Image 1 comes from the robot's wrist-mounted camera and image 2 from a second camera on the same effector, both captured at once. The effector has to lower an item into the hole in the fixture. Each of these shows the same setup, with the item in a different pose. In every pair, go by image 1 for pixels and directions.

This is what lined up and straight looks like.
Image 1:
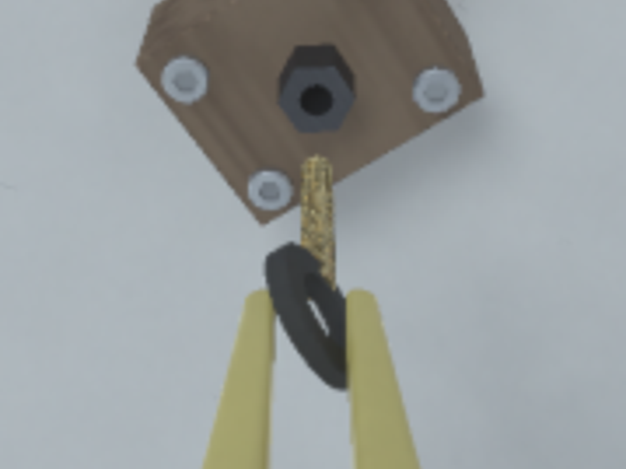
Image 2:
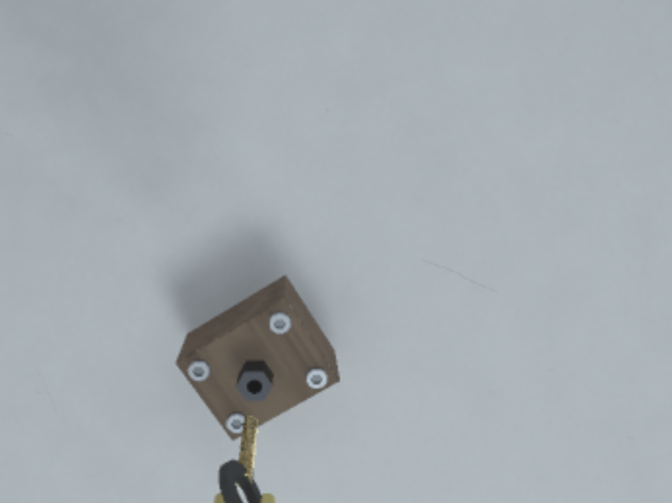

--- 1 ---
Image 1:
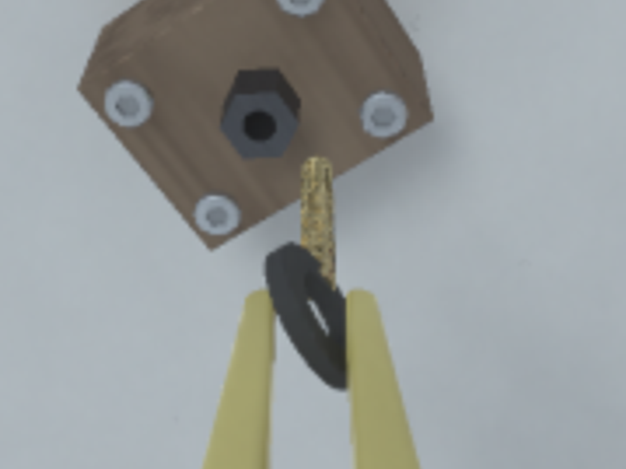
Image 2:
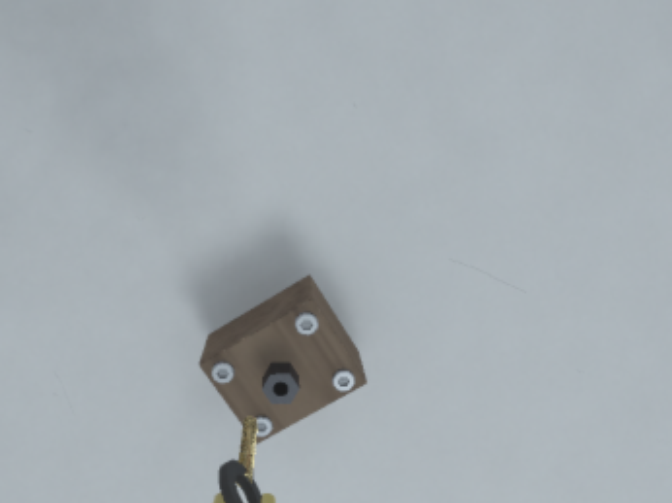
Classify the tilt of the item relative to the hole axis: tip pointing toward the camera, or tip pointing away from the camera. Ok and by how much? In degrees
0°
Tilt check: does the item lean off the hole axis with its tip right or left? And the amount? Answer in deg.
0°
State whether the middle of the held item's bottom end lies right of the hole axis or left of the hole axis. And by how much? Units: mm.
Right, 7.9 mm
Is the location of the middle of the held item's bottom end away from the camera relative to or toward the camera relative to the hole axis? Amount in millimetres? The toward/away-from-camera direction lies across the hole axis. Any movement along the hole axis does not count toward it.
Toward, 2.1 mm
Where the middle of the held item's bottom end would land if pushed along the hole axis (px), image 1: [316, 114]
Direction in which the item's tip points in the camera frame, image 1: [0.00, -0.58, 0.81]
